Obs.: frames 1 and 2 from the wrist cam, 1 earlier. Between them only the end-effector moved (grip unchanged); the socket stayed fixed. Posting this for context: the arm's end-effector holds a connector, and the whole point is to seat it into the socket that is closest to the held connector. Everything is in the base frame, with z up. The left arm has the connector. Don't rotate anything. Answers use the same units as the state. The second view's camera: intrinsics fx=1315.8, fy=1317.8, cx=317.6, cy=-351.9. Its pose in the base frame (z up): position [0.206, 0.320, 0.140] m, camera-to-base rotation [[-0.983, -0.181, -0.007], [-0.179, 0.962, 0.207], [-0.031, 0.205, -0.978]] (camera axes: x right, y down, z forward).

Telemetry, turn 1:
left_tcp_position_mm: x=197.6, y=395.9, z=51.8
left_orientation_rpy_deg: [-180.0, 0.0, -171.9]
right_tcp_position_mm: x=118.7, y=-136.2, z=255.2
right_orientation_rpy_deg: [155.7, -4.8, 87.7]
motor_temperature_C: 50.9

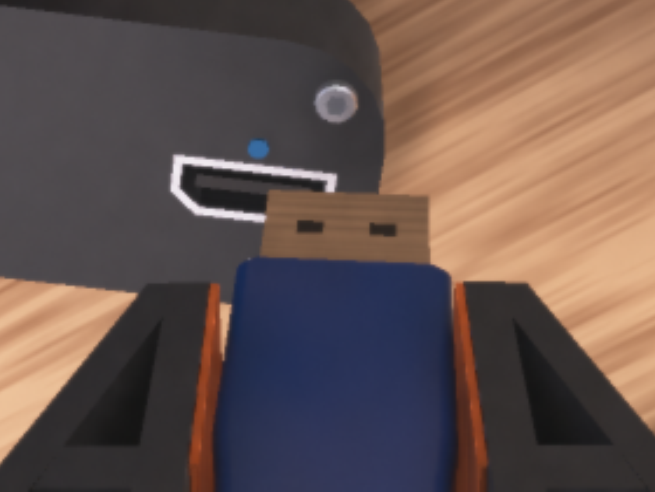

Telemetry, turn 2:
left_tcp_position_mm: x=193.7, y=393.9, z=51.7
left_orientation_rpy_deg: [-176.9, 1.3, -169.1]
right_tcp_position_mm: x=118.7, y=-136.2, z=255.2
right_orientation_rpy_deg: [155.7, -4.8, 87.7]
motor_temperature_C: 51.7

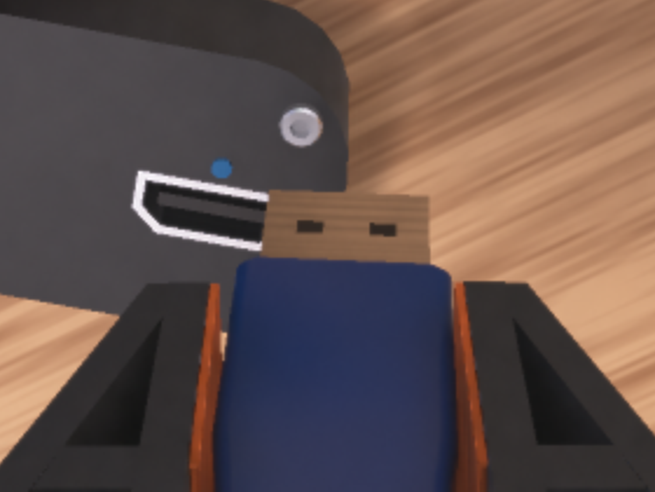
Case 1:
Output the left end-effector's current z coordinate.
51.7
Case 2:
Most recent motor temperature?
51.7 C
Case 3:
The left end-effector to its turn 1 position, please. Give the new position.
x=197.6, y=395.9, z=51.8
